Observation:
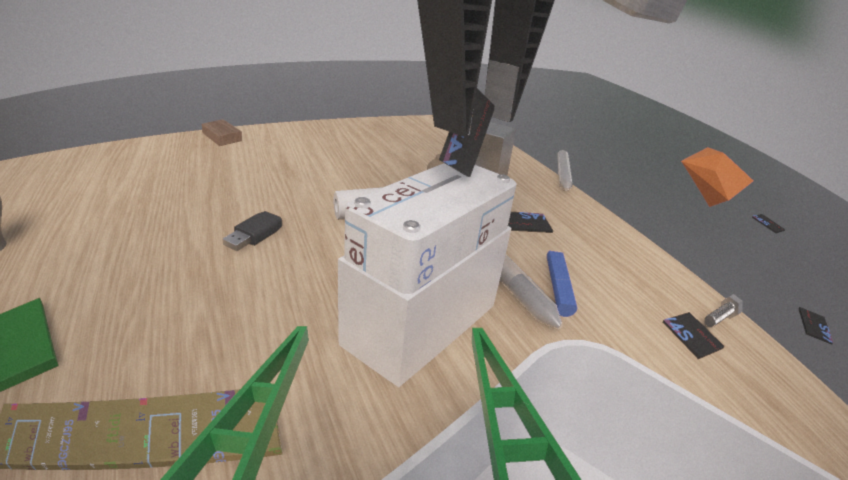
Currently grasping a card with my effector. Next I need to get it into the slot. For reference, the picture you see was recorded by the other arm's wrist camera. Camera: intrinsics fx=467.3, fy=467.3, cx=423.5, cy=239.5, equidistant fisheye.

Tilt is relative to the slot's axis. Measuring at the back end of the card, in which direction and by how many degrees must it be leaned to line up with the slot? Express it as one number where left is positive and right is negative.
+11.9°
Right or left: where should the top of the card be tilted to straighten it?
left
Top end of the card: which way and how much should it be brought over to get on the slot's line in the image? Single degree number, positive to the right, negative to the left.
-11.9°
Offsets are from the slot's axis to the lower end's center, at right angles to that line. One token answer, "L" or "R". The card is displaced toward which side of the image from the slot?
R
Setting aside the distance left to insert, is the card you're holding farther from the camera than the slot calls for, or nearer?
Nearer
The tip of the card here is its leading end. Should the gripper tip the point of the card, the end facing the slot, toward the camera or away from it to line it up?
Away from it
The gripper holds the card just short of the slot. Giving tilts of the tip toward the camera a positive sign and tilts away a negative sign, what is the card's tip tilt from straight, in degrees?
+28.4°
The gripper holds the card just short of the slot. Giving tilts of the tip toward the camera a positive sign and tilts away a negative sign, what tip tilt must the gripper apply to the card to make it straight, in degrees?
-28.4°
